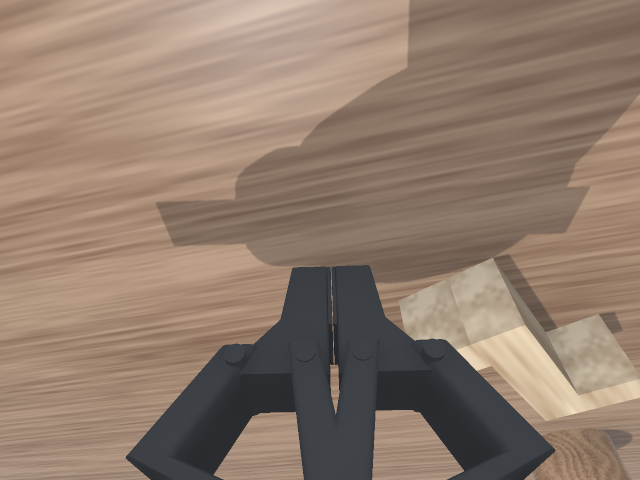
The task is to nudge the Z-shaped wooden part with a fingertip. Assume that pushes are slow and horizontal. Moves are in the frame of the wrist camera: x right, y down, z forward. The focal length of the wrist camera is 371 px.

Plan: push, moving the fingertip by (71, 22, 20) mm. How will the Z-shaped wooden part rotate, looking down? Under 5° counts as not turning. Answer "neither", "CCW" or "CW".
CW

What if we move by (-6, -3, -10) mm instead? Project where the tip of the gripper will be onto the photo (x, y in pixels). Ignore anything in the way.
(309, 283)

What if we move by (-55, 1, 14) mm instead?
(162, 285)

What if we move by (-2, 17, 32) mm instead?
(323, 323)
